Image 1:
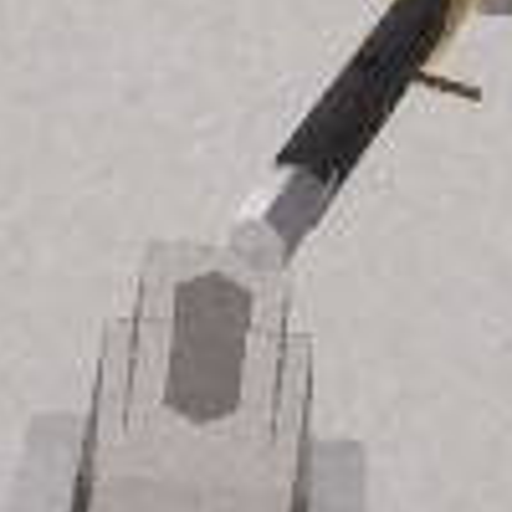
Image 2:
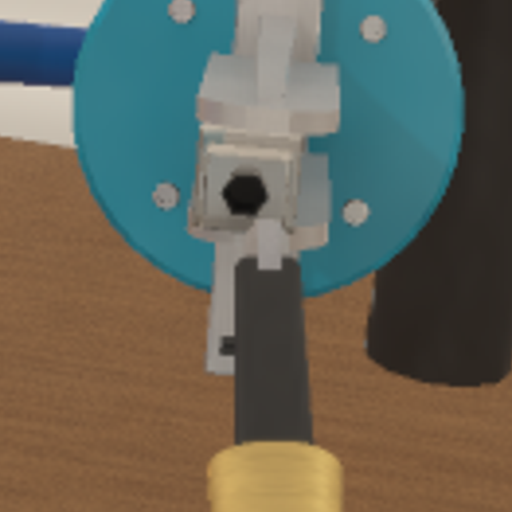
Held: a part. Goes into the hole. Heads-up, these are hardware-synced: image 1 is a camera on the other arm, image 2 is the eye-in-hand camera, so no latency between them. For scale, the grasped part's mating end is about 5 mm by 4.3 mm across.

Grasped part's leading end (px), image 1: (257, 245)
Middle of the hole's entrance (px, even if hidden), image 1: (212, 306)
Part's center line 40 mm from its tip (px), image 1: (417, 21)
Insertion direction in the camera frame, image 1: [0.00, 0.43, -0.90]
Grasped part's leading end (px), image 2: (266, 235)
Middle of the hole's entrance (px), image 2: (245, 194)
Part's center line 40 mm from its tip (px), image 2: (274, 452)
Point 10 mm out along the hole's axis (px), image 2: (242, 208)
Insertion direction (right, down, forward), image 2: [-0.10, -0.12, 0.99]
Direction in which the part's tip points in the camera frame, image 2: [-0.12, -0.43, 0.89]
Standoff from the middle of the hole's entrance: 11 mm
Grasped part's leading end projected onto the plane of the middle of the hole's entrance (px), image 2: (267, 218)
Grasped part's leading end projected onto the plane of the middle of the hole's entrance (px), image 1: (248, 346)
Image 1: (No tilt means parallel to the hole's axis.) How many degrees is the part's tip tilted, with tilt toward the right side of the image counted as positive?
-18°
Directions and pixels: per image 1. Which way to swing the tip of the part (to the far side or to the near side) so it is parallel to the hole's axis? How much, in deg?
Far side, 4°
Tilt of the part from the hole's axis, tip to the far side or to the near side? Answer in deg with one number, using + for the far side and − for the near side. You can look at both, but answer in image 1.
-4
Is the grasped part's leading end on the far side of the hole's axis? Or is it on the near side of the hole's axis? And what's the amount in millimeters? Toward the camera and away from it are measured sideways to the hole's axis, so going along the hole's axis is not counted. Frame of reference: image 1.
Far side, 3 mm
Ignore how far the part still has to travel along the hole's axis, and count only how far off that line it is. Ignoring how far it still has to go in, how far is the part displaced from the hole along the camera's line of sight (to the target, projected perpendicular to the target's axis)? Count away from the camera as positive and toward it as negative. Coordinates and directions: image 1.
+3 mm
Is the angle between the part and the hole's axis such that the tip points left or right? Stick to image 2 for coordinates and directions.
Left
